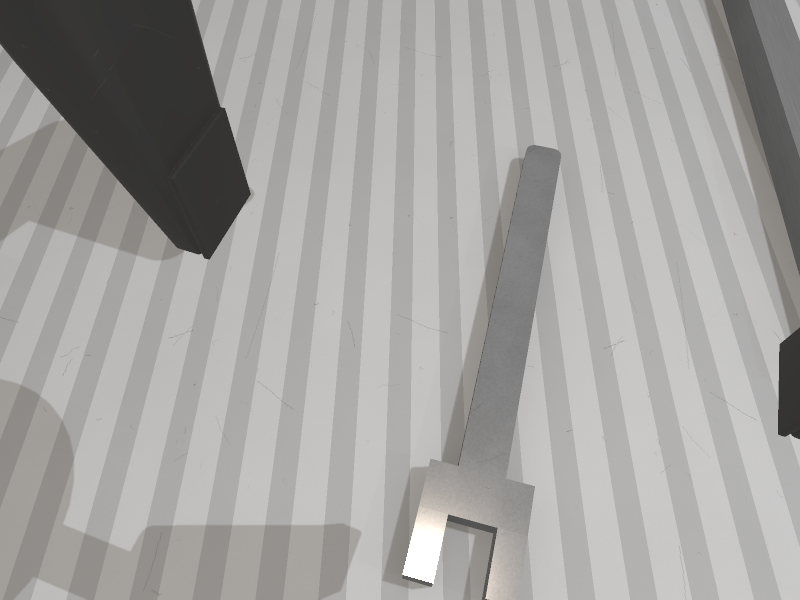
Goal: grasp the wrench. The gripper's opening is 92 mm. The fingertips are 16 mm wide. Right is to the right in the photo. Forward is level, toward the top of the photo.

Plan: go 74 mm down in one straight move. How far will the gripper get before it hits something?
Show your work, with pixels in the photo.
Path of the gripper's tip: (483, 300) to (448, 443)
Height above the table: 110 mm to 37 mm
Nothing is in the way.
Answer: All the way
